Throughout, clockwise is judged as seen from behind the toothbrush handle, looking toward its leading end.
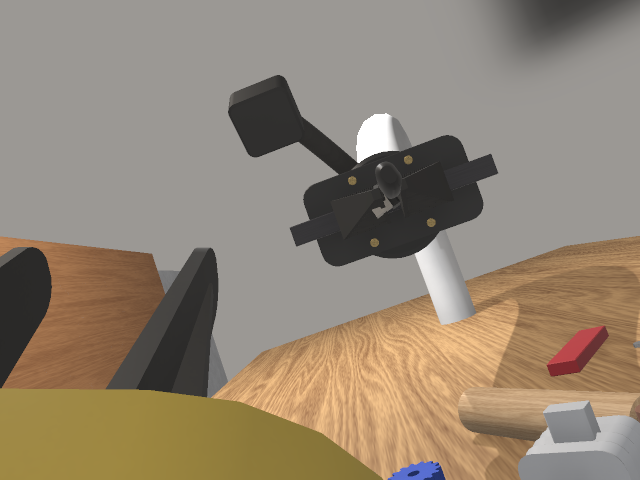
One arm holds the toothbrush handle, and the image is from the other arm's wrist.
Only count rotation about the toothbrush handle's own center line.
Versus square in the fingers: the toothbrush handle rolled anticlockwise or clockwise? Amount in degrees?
17 degrees clockwise
